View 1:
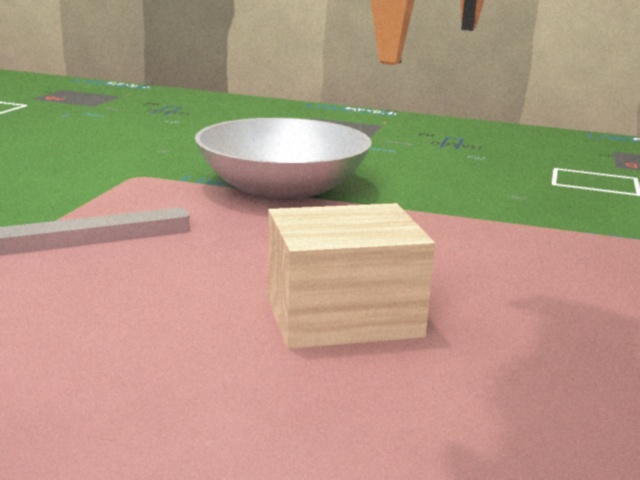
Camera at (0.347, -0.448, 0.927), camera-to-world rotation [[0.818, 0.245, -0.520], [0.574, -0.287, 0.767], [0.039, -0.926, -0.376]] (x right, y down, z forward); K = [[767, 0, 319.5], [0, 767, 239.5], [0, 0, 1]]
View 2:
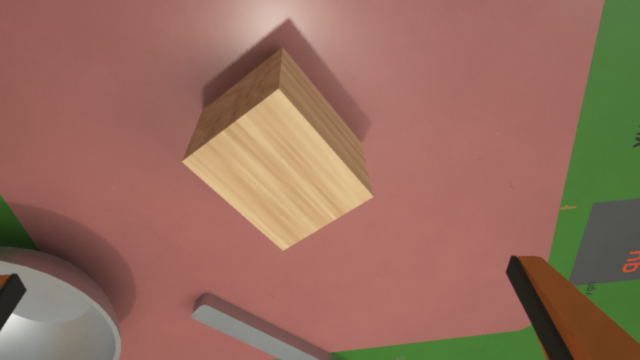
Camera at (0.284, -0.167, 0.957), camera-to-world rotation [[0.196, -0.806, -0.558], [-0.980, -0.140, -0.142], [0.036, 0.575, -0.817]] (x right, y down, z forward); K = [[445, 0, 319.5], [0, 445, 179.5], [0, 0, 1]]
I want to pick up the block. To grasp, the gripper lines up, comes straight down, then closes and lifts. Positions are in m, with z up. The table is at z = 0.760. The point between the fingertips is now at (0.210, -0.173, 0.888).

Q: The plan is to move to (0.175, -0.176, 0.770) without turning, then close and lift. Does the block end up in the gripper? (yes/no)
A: yes

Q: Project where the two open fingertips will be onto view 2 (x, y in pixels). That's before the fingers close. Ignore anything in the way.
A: (168, 144) and (391, 137)

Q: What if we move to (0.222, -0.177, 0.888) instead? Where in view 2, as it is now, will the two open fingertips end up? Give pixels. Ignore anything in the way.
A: (35, 245) and (550, 227)
